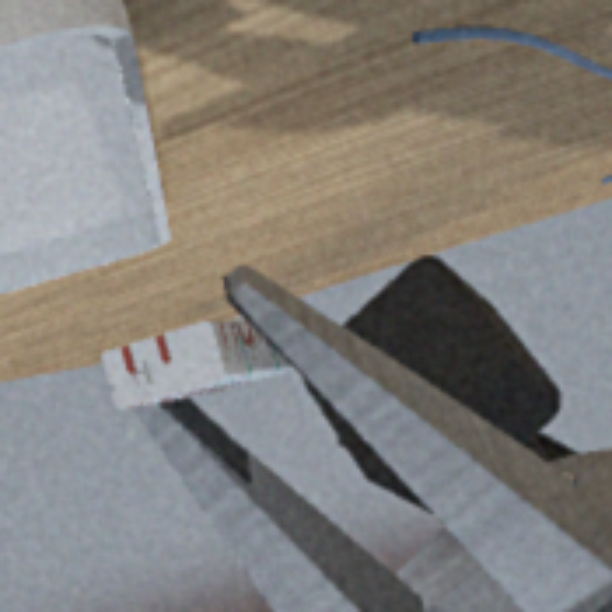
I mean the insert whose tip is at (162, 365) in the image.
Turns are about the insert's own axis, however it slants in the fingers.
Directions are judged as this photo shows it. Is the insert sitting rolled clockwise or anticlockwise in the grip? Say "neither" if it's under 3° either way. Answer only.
clockwise
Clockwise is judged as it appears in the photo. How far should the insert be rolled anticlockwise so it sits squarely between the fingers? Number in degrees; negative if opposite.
24
